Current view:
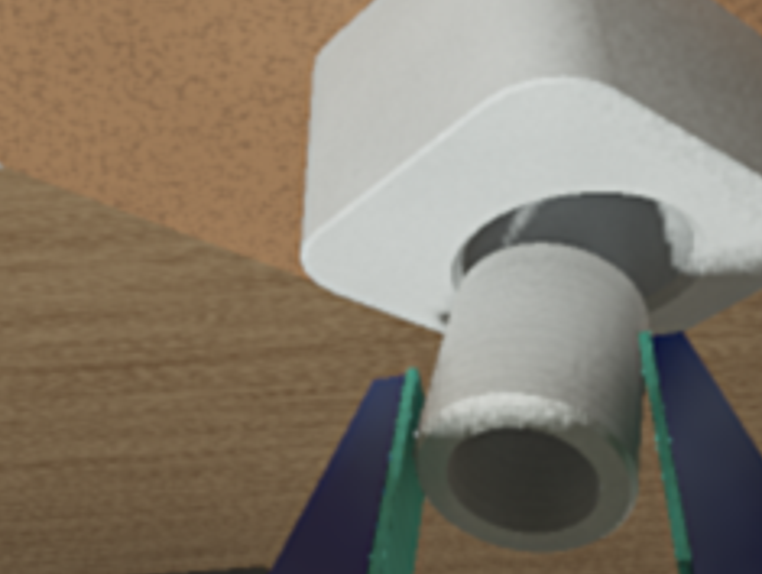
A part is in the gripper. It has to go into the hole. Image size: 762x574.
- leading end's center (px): [550, 320]
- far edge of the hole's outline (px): [585, 325]
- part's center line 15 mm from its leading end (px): [534, 412]
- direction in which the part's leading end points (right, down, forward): [0.13, -0.49, 0.86]
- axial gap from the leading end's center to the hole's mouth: 5.6 mm
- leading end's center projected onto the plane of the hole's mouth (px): [546, 281]
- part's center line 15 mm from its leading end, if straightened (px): [563, 435]
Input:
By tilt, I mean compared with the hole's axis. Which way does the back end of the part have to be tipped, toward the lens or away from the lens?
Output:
Away from the lens
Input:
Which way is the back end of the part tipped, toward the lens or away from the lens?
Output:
Toward the lens
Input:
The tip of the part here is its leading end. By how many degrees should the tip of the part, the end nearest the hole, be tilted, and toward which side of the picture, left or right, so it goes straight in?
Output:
11° to the left
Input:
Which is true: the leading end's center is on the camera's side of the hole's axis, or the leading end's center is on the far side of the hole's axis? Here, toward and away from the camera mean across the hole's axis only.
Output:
far side
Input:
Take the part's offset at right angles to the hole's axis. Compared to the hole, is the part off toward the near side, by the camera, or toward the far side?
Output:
Toward the far side, 2.4 mm.
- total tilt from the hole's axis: 22°
